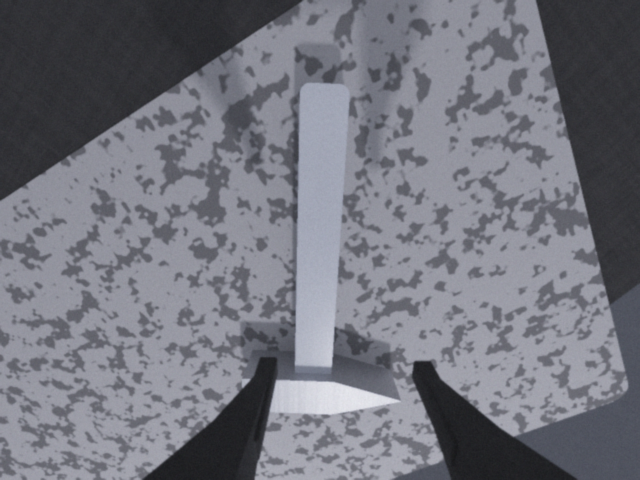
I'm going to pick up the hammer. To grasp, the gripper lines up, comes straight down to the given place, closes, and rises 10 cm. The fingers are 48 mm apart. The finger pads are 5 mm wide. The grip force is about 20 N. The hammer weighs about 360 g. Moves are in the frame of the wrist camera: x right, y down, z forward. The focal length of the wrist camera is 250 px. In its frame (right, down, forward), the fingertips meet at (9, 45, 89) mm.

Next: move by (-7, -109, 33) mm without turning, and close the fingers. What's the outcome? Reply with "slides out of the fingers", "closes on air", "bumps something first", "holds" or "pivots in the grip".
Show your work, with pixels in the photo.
Open fingertips: (274, 108) and (372, 110)
Their height above the table: 3 mm
Way in: clear.
The fingers overlap it by 15 mm from their tips.
Width at the pads: 21 mm
Once gripped, the pads press on it head-on.
Weight: about 360 g
Center of mass: (308, 369), 148 mm horizontally from the middle of where it's gripped
That's more twist than the pads can resist.
Answer: pivots in the grip
